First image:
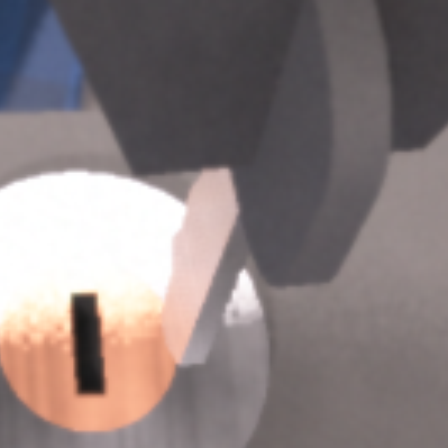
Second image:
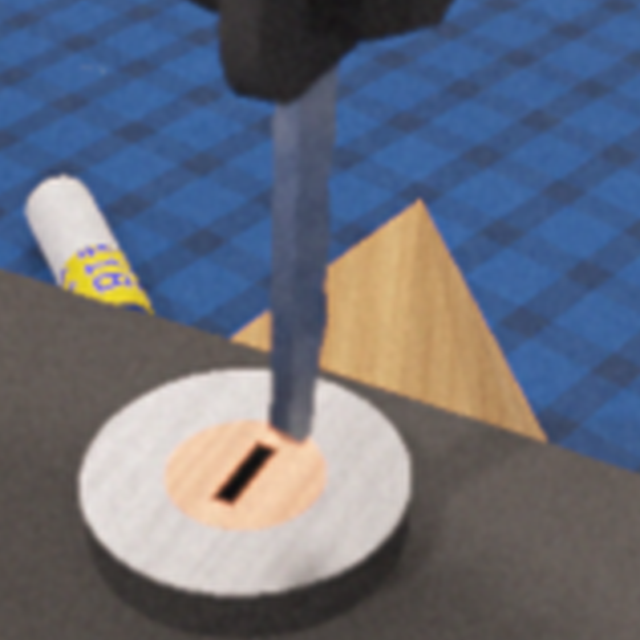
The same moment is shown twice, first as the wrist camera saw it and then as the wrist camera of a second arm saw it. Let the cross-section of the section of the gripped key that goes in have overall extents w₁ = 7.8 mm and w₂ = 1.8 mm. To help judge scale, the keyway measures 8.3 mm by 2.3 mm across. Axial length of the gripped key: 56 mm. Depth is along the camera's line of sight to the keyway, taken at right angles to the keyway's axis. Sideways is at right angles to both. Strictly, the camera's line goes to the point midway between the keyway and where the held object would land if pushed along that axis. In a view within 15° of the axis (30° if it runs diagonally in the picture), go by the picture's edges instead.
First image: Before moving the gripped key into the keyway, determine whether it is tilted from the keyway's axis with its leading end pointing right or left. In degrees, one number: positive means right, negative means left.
3

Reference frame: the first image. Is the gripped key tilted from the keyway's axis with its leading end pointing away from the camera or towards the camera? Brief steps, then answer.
If it were straight, the gripped key would be seen about 19° from end-on
It's seen about 23° from end-on
Its rear end leans 23 - 19 = 4° away from the camera, so its leading end points towards the camera
Final answer: towards

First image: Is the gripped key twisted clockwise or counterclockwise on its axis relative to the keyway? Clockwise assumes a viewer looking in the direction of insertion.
counterclockwise
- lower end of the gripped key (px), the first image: (175, 328)
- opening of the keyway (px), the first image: (87, 343)
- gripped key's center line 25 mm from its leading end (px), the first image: (228, 184)
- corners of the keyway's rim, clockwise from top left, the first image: (68, 291), (98, 290), (106, 395), (76, 396)
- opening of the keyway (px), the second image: (245, 473)
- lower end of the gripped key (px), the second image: (297, 436)
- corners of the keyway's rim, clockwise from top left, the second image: (257, 440), (280, 448), (233, 508), (208, 499)
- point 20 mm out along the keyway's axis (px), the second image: (237, 279)
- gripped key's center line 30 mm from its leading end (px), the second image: (309, 90)
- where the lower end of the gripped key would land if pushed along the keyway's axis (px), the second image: (298, 501)
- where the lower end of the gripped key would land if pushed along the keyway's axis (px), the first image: (161, 354)

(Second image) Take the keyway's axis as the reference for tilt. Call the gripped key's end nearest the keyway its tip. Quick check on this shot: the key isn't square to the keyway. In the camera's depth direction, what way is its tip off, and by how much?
Toward the camera, 4°

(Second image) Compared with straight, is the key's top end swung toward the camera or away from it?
The top end is swung away from the camera.
